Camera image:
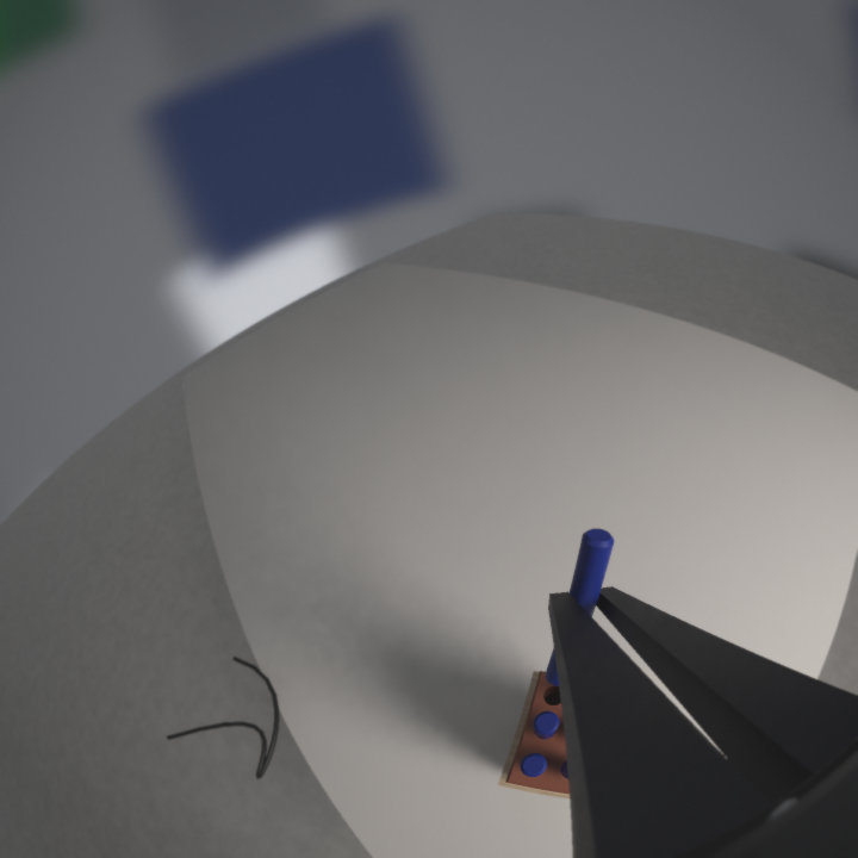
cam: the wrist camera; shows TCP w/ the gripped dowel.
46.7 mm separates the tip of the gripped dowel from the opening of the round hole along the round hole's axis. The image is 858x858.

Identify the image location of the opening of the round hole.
(554, 695)
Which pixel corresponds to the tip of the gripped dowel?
(556, 677)
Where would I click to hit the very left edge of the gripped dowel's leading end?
(547, 678)
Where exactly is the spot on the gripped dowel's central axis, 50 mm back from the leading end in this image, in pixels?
(583, 595)
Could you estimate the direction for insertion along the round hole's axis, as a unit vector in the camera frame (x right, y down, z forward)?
[0.25, 0.74, 0.63]
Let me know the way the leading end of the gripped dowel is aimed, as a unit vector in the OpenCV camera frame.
[0.00, 0.96, 0.29]
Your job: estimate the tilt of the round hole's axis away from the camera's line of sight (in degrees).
8.7°
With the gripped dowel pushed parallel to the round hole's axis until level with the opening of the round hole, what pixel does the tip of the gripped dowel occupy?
(553, 693)
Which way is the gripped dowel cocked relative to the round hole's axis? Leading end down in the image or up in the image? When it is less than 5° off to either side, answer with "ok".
down
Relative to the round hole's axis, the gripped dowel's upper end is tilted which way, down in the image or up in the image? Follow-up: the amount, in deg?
up, 23.2°
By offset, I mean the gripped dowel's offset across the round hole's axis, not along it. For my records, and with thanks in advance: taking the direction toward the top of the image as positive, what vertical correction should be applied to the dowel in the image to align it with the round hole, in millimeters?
-1 mm
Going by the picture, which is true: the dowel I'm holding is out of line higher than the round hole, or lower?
higher
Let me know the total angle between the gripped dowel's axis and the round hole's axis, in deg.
27.2°
